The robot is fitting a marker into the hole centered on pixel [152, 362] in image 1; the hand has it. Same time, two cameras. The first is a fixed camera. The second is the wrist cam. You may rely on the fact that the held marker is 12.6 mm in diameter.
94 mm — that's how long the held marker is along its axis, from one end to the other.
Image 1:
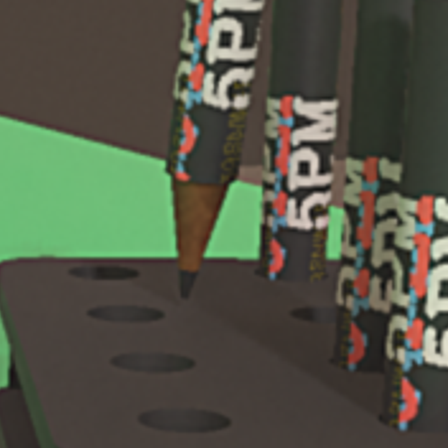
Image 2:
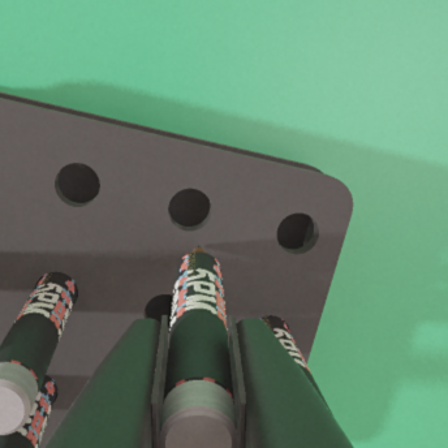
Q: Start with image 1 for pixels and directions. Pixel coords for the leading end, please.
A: (184, 298)
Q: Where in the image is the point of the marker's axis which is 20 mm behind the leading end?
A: (199, 184)
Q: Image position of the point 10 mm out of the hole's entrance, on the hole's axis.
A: (155, 300)
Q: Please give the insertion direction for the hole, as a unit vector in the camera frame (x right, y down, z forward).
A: [-0.02, 0.95, 0.33]
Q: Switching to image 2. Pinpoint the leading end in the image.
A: (198, 247)
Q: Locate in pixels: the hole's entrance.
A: (77, 185)
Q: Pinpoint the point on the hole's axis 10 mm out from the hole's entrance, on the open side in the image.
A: (72, 190)
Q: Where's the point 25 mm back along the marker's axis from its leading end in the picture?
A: (198, 277)
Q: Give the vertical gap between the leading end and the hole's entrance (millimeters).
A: 1.7 mm
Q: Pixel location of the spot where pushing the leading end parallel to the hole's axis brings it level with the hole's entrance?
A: (198, 245)
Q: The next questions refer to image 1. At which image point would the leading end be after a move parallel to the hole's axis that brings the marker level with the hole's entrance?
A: (183, 307)
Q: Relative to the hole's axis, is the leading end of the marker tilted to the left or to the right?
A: left
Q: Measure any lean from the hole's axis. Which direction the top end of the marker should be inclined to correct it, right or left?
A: It should be inclined to the left.
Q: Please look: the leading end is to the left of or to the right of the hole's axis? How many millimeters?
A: right, 4.7 mm
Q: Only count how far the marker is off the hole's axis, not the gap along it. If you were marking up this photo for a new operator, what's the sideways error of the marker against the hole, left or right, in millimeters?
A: Right, 4.7 mm
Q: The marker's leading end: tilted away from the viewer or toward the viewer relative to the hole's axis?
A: away
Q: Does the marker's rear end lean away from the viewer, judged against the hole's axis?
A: no
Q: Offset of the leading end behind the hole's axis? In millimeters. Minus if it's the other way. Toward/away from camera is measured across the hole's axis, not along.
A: 41.6
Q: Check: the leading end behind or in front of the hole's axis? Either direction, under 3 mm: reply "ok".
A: behind
